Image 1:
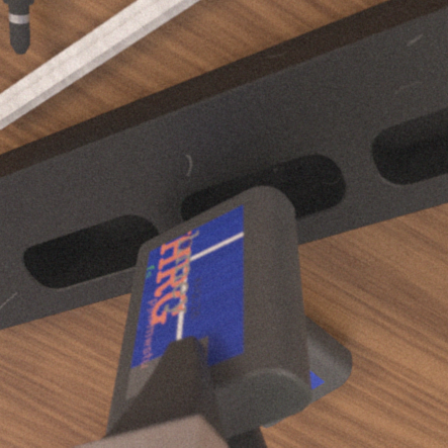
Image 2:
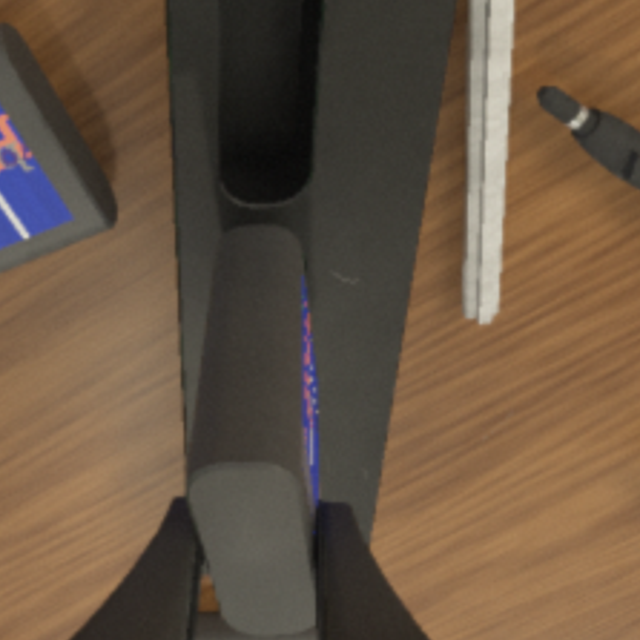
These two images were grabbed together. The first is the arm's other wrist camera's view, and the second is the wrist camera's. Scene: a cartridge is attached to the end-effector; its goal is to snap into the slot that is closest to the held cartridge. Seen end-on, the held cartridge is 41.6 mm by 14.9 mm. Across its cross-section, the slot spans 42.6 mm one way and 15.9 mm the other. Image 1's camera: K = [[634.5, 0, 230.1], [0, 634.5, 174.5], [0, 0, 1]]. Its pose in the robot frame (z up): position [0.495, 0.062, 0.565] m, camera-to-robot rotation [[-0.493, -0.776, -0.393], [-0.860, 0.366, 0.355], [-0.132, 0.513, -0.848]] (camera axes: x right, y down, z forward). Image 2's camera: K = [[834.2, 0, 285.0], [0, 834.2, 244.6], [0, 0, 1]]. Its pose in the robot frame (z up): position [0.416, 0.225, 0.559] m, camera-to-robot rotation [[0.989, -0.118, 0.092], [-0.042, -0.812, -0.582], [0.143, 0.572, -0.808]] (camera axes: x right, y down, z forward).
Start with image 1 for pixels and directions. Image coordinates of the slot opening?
(260, 201)
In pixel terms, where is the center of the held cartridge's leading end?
(214, 233)
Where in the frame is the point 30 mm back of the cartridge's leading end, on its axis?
(209, 334)
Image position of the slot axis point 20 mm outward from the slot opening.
(252, 251)
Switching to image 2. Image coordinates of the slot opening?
(261, 330)
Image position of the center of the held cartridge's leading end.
(269, 314)
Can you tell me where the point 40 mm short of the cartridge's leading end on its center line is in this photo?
(260, 501)
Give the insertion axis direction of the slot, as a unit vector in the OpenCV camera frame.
[-0.14, -0.57, 0.81]
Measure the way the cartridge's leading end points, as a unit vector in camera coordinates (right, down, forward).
[0.02, -0.62, 0.79]
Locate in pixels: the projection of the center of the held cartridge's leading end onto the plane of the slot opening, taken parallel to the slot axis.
(263, 285)
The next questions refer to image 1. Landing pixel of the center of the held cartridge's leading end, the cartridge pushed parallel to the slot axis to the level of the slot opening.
(219, 213)
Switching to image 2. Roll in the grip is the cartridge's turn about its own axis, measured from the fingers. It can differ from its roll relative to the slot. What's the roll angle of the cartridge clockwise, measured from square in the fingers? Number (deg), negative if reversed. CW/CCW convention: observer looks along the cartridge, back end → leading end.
-8.8
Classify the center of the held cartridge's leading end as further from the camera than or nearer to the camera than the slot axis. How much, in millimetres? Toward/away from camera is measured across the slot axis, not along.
Nearer, 11.1 mm
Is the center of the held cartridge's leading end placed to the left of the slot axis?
No
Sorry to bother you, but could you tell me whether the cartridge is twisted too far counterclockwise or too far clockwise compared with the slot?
Counterclockwise
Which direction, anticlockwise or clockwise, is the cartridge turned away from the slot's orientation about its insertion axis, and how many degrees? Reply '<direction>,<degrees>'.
anticlockwise,8.8
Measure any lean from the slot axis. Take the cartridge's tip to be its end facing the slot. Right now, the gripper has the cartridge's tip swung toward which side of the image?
Right
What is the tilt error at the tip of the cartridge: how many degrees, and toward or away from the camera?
1.5° toward the camera
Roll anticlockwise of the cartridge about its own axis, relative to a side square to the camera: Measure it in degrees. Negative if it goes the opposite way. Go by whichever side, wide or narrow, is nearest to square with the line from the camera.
8.9
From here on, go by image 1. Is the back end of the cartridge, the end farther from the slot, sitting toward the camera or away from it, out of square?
Away from it
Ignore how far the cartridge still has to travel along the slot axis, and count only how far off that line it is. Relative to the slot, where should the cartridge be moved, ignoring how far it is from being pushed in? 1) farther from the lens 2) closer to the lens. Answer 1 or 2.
2
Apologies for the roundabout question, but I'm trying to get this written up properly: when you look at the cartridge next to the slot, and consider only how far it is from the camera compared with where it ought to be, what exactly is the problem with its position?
It's too far from the camera
